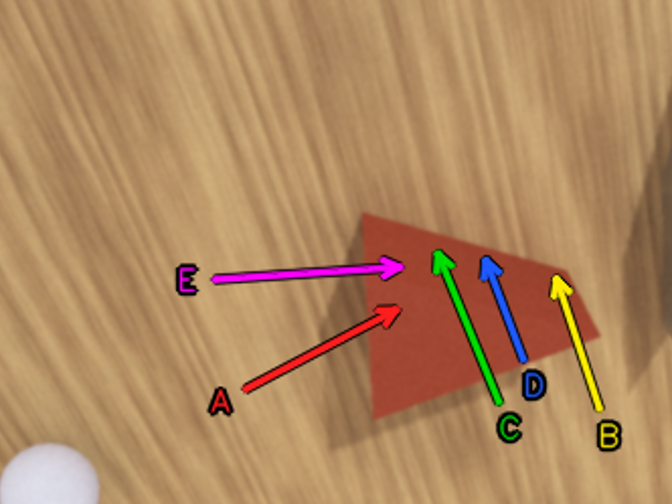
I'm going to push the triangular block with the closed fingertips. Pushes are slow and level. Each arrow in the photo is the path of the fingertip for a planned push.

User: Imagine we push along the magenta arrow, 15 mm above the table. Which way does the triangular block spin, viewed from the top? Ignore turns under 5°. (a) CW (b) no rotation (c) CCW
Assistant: a
